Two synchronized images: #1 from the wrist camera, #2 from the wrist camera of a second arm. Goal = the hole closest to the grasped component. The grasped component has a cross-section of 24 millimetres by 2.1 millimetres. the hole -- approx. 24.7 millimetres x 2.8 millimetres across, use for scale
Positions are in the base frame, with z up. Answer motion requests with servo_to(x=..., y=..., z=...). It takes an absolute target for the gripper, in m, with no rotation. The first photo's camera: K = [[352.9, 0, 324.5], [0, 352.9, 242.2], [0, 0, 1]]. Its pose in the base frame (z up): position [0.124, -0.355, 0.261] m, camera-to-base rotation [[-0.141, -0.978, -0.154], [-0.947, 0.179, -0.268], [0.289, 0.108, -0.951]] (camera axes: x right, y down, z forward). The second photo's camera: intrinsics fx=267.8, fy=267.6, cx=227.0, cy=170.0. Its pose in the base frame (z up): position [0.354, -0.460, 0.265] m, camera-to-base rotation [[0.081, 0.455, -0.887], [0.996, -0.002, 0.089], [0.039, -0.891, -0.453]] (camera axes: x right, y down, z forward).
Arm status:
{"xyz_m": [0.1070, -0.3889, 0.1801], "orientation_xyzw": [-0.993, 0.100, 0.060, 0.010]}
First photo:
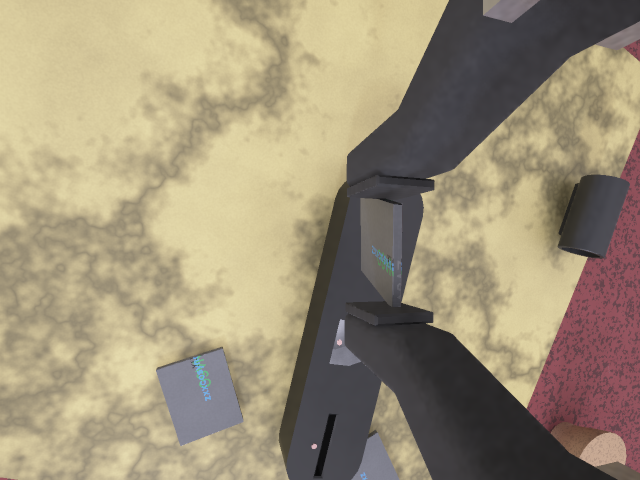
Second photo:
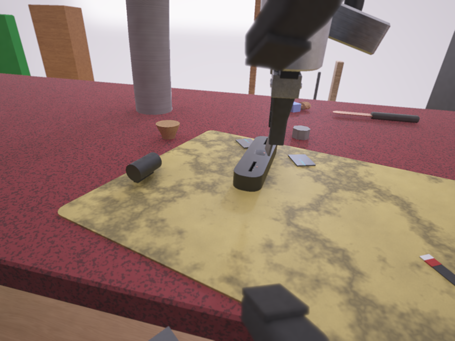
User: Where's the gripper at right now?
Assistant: [0.1070, -0.3889, 0.1801]
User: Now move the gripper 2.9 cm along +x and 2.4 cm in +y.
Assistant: servo_to(x=0.1360, y=-0.3649, z=0.1801)
